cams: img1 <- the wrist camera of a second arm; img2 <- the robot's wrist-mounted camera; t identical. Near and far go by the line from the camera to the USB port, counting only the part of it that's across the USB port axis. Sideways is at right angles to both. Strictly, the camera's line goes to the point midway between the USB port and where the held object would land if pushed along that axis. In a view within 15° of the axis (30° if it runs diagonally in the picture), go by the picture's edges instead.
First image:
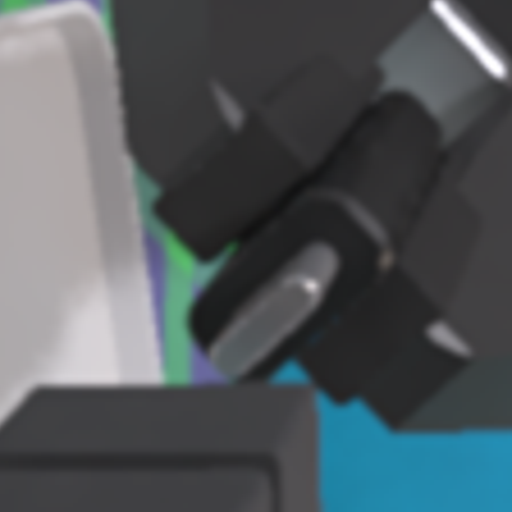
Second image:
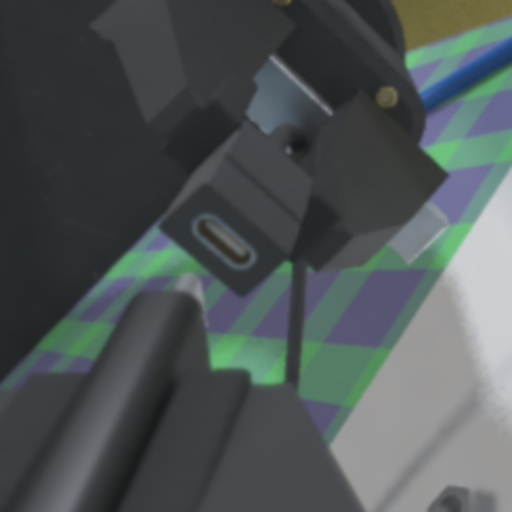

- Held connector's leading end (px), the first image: (262, 328)
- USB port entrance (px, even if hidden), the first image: (175, 471)
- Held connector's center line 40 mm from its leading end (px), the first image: (368, 161)
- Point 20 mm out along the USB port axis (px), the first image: (272, 326)
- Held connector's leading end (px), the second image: (193, 302)
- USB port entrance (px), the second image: (224, 241)
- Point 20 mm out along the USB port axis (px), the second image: (175, 338)
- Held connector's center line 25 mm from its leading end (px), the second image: (104, 496)
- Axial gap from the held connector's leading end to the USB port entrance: 15.7 mm
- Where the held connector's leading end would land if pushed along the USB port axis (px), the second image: (229, 232)
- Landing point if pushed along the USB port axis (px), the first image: (185, 443)

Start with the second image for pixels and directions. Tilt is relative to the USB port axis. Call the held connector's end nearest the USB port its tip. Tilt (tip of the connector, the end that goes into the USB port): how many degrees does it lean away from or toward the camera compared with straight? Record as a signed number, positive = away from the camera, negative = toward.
-2°

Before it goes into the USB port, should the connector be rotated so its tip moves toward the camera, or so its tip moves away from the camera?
It should be rotated so its tip moves away from the camera.

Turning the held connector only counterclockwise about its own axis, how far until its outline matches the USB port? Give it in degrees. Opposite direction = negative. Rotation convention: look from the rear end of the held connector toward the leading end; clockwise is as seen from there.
42

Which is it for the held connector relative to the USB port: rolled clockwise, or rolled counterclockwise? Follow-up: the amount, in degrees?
Clockwise, 42 degrees

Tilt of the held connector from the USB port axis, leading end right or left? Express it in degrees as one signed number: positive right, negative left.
-1

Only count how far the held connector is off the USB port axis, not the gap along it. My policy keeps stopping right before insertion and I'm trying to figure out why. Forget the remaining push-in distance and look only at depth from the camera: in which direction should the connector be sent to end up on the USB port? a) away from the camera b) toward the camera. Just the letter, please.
a

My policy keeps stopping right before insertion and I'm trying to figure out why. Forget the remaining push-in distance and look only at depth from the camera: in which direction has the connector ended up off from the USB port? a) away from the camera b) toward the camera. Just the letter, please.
b

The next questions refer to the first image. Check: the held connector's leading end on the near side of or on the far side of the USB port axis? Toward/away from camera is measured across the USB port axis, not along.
Near side

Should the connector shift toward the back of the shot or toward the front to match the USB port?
Toward the back
